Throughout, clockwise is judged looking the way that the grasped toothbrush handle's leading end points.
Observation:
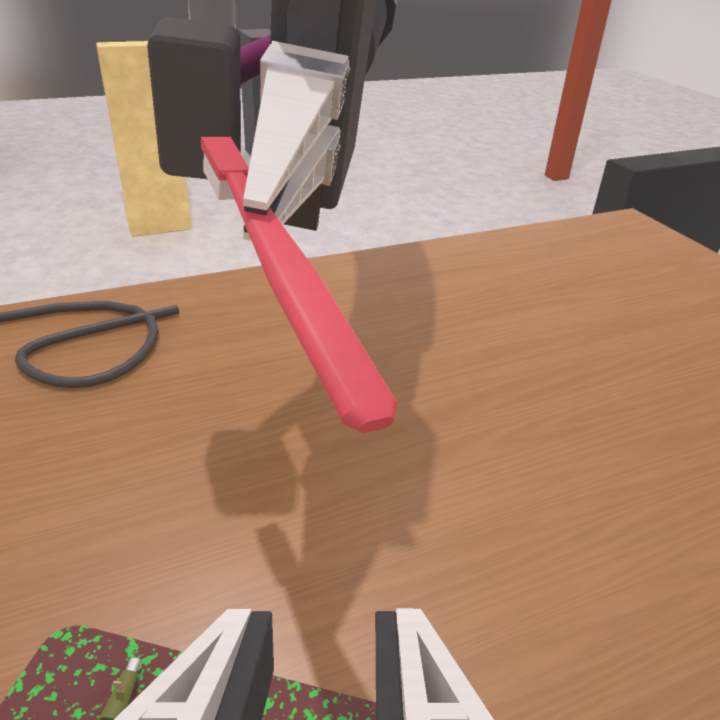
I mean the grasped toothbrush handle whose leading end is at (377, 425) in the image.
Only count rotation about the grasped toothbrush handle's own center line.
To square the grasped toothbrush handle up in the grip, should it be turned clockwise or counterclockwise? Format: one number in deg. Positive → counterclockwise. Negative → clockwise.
-4.9
